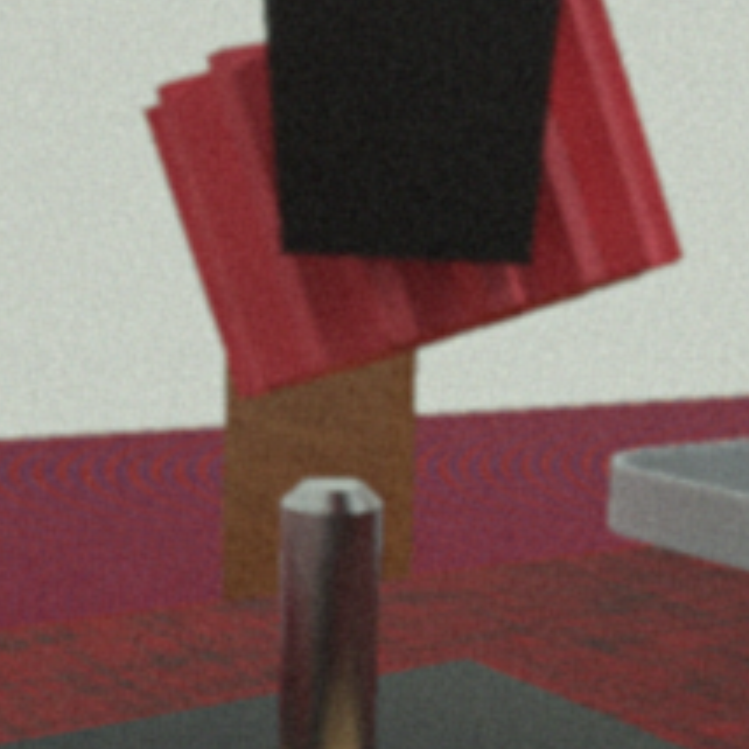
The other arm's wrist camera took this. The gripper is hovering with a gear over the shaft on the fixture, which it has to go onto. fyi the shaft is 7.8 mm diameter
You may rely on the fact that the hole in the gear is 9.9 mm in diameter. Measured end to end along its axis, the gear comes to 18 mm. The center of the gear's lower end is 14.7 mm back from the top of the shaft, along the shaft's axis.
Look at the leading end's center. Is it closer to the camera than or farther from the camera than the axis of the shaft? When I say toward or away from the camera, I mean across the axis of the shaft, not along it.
Closer
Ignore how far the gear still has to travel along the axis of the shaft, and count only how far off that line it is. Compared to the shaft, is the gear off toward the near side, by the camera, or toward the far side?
Toward the near side, 22.9 mm.
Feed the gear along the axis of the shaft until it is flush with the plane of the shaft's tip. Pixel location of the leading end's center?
(457, 552)
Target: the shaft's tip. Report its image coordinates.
(332, 484)
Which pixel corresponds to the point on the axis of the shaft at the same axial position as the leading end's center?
(336, 296)
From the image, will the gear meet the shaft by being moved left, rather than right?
Yes
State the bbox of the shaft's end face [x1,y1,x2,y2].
[302, 478, 362, 489]
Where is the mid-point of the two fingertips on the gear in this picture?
(416, 245)
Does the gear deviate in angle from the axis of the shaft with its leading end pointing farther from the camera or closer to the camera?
Closer
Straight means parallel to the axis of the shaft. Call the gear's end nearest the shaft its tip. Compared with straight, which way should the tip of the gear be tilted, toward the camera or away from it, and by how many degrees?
Away from the camera, 8°
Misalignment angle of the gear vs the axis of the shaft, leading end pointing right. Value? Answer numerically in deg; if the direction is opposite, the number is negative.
20
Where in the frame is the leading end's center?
(464, 329)
